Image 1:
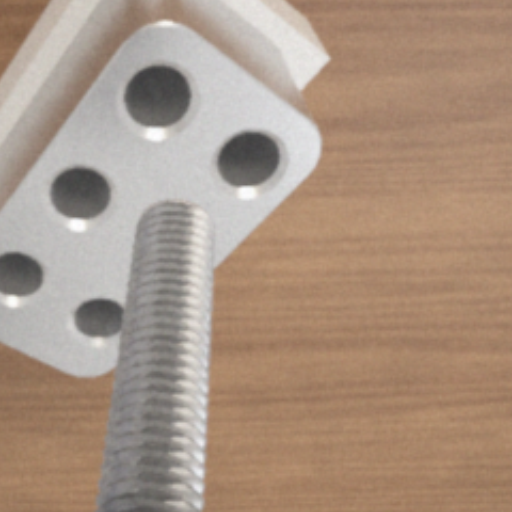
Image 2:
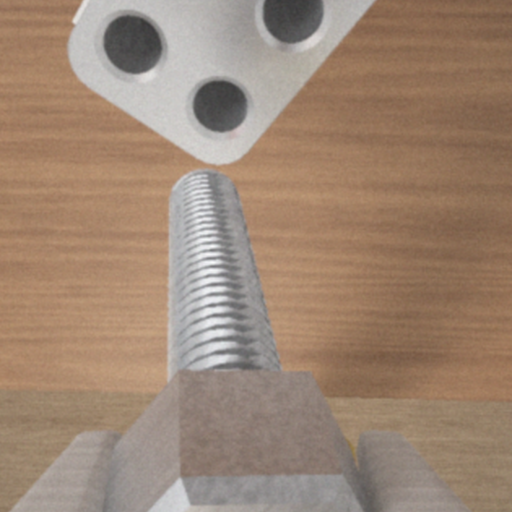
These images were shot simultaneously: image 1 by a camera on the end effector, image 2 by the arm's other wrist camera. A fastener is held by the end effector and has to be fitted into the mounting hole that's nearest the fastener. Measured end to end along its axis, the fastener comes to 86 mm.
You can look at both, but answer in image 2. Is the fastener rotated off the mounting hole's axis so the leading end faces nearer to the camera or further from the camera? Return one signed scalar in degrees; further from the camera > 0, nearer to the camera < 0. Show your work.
If it were straight, the fastener would be seen about 33° from end-on
It's seen about 25° from end-on
Its rear end leans 33 - 25 = 8° nearer to the camera, so its leading end points further from the camera
Answer: 8

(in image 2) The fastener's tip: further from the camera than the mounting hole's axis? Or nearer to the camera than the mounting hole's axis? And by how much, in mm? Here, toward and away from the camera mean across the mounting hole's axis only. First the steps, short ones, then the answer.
Image 2: leading end at (204, 199), mounting hole at (220, 109)
Image 1: leading end at (175, 227), mounting hole at (158, 101)
Let g be the gap along the axis, d the offset away from image 2's camera, and s the offset to the right in image 2
s ≈ -0.2 mm
In image 2 it looks 20.4 mm out along the axis: 0.4 g + 0.92 d = 20.4
In image 1 it looks 24.5 mm out along the axis: 0.44 g - 0.85 d - 0.3 s = 24.5
Solving: g = 53.5 mm, d = -1.1 mm
Answer: 1.1 mm nearer

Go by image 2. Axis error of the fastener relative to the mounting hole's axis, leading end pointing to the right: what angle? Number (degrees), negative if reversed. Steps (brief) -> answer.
Leading end at (204, 199)
50 mm back along its center line: (221, 339)
If it were straight, that would be at (176, 369)
The difference has a component of 38.1 px to the right
At about 6.54 px/mm, that's 38.1 / 6.54 = 5.8 mm
Its rear end leans asin(5.8 / 50) = 7° that way, so its leading end points to the left
Answer: -7

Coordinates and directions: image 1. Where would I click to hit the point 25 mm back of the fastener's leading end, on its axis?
(166, 321)

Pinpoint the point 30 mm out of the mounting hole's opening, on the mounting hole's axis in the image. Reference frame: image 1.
(167, 161)

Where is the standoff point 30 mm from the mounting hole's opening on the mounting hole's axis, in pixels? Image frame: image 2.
(212, 155)

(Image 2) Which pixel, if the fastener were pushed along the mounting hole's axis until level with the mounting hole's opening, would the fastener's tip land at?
(220, 106)

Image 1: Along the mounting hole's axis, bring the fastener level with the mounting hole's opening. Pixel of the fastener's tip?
(158, 105)
